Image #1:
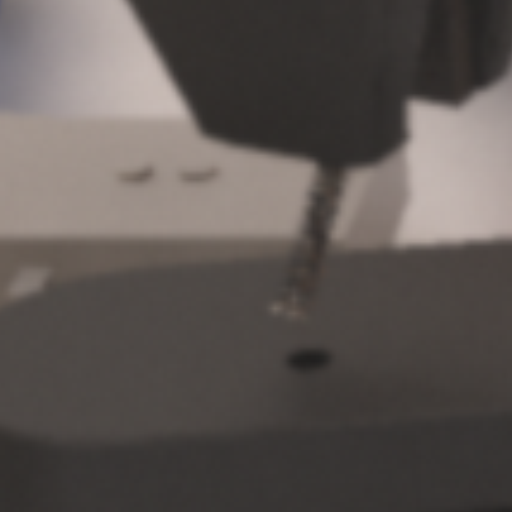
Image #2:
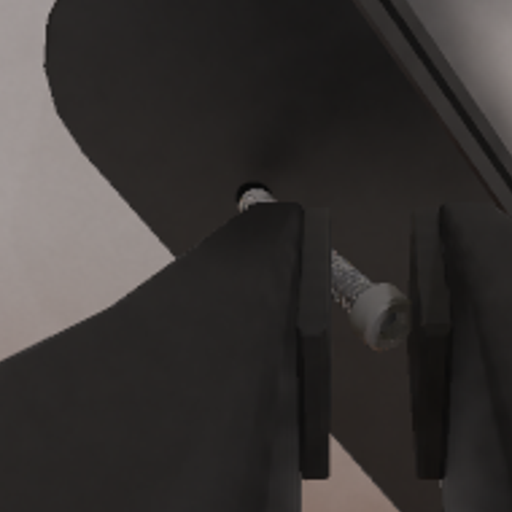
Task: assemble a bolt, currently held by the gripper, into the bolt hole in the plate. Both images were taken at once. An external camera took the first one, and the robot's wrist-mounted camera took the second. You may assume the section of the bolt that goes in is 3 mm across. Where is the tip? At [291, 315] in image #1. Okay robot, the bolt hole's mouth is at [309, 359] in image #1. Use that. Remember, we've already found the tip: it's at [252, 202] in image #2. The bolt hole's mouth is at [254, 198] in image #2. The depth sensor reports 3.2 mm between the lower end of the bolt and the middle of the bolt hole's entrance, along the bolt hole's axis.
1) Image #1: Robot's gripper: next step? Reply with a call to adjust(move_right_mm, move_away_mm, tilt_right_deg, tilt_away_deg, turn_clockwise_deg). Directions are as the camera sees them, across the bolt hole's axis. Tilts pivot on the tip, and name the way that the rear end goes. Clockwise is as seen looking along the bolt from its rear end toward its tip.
adjust(0.9, -0.9, -21, -27, 0)
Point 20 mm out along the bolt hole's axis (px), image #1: [282, 103]
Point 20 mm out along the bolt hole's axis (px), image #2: [235, 327]
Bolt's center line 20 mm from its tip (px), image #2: [386, 319]
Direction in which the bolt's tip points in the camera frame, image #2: [-0.56, -0.45, 0.70]
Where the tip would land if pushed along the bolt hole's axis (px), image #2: [255, 185]
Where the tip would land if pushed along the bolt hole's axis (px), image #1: [295, 355]
